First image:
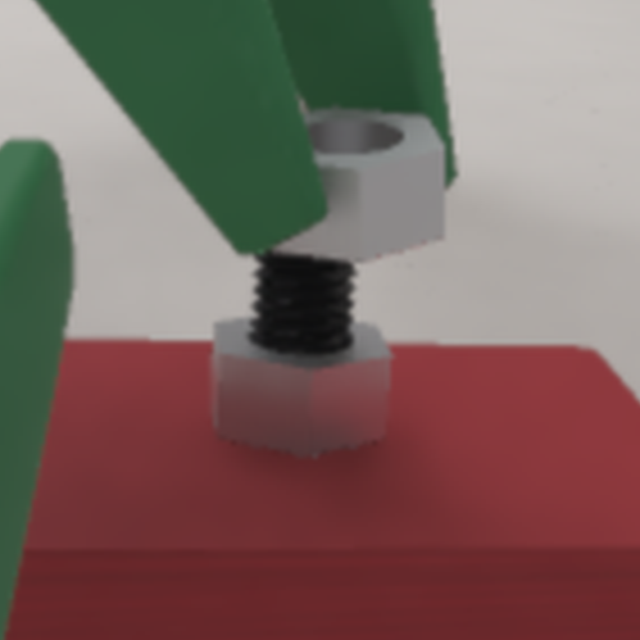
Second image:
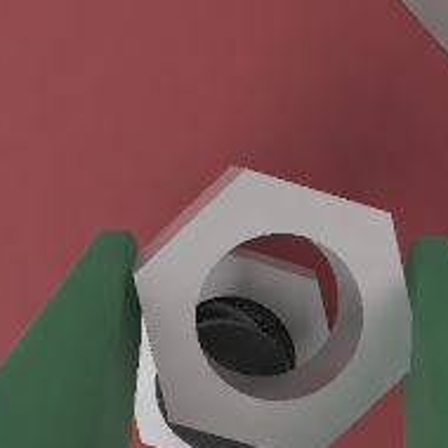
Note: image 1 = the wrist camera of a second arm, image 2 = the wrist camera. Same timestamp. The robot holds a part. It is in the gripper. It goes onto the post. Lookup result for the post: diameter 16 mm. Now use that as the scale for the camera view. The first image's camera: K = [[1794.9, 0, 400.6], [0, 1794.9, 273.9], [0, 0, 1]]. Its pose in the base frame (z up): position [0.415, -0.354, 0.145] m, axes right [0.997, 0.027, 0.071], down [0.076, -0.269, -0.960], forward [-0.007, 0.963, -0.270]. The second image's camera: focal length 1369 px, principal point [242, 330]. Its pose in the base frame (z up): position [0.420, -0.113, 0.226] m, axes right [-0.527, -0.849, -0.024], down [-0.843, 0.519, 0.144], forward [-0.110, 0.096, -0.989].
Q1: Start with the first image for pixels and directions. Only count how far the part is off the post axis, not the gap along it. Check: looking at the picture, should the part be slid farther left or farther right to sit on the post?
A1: Farther left
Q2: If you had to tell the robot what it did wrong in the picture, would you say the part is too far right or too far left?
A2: I'd say it's too far right.
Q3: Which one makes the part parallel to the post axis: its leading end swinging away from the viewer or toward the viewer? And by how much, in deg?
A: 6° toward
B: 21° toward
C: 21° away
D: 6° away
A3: A
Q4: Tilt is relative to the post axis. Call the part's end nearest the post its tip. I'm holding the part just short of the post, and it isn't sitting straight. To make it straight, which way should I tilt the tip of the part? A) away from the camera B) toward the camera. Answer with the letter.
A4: B
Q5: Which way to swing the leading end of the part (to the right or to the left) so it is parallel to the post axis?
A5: left
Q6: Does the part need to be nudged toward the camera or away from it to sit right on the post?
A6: Away from it
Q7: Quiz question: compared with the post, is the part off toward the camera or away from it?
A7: Toward it
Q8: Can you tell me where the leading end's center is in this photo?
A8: [348, 226]
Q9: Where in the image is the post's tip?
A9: [307, 231]
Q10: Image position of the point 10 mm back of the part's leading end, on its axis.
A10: [347, 160]
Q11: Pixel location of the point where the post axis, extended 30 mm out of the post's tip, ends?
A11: [319, 31]
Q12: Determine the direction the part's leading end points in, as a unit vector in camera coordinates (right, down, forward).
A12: [0.00, 0.93, 0.37]
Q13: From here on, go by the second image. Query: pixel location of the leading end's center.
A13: [262, 300]
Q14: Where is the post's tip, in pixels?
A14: [223, 388]
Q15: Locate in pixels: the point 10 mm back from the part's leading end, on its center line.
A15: [274, 313]
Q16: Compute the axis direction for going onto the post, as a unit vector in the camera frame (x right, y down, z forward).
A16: [0.02, -0.14, 0.99]
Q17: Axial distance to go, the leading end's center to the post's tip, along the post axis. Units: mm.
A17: 3 mm
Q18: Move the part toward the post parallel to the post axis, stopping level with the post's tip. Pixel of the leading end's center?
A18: [262, 297]
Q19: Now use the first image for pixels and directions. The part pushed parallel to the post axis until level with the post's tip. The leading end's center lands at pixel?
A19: [346, 249]
